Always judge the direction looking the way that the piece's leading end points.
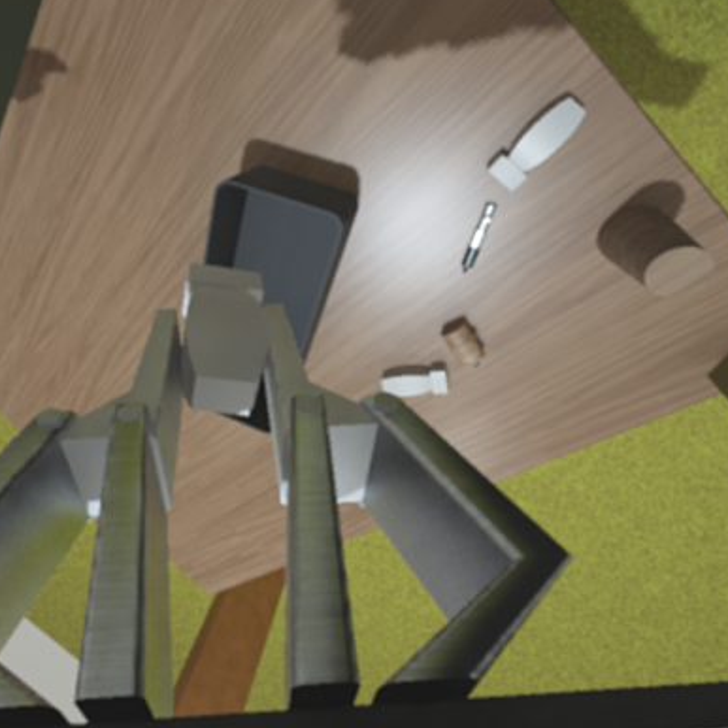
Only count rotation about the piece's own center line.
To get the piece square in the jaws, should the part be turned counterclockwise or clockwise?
Counterclockwise
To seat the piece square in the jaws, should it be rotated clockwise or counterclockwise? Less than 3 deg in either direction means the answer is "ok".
Counterclockwise
